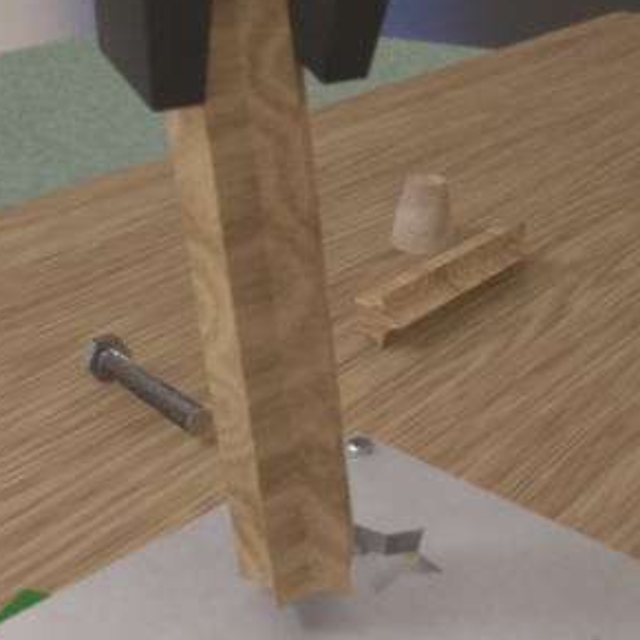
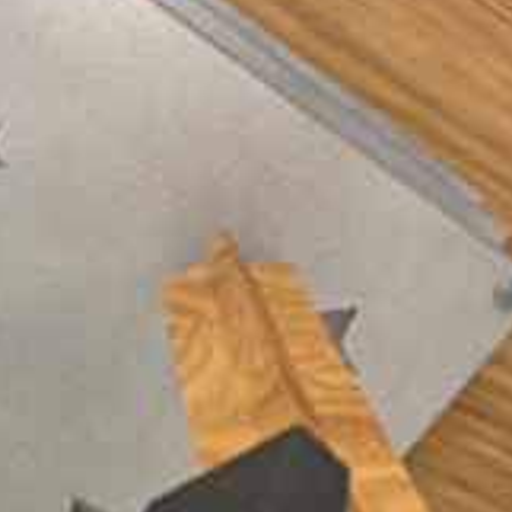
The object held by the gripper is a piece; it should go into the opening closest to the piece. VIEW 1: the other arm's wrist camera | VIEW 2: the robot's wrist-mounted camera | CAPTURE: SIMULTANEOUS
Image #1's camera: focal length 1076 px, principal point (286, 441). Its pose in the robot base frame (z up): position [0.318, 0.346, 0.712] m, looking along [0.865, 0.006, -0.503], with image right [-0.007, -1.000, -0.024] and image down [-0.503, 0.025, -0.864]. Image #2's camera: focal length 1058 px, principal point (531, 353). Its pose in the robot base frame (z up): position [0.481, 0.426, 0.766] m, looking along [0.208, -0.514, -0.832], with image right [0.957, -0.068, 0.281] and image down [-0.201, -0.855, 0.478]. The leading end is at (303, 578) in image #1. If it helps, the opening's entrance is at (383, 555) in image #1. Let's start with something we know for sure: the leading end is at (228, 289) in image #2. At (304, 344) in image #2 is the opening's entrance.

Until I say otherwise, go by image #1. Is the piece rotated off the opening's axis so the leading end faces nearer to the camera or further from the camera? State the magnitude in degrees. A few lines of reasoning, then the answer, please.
If it were straight, the piece would be seen about 53° from end-on
It's seen about 58° from end-on
Its tail end leans 58 - 53 = 5° further from the camera, so its leading end points nearer to the camera
So: nearer, 5 degrees

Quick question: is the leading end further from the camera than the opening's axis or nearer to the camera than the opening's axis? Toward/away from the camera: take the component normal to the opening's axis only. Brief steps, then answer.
Image #1: leading end at (303, 578), opening at (383, 555)
Image #2: leading end at (228, 289), opening at (304, 344)
Let g be the gap along the axis, d the offset away from image #1's camera, and s the offset to the right in image #1
s ≈ -14.5 mm
In image #1 it looks -4.5 mm out along the axis: 0.81 g + 0.59 d + 0.03 s = -4.5
In image #2 it looks -10.6 mm across the axis (right is positive): 1.0 d - 0.06 s = -10.6
Solving: g = 3.3 mm, d = -11.5 mm
So: nearer

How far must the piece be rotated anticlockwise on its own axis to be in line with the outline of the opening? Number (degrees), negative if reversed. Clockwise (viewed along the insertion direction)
14

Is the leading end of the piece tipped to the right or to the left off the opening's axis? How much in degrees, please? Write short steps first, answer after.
Leading end at (303, 578)
50 mm back along its center line: (267, 310)
If it were straight, that would be at (298, 318)
The difference has a component of 32.2 px to the left
At about 6.38 px/mm, that's 32.2 / 6.38 = 5.0 mm
Its tail end leans asin(5.0 / 50) = 6° that way, so its leading end points to the right
So: right, 6 degrees
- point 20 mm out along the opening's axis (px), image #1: (385, 464)
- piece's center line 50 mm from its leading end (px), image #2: (273, 412)
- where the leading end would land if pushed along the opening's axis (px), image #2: (227, 281)
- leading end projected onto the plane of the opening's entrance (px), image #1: (304, 592)
